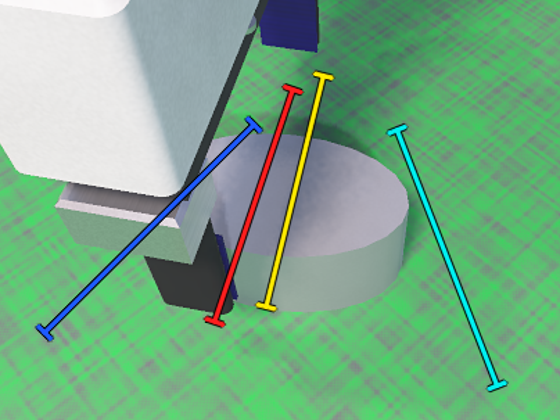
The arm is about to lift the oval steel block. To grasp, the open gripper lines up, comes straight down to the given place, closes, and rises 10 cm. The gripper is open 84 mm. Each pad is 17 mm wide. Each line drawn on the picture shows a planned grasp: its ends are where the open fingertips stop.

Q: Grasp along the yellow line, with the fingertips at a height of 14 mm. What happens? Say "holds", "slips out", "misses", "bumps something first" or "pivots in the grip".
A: holds
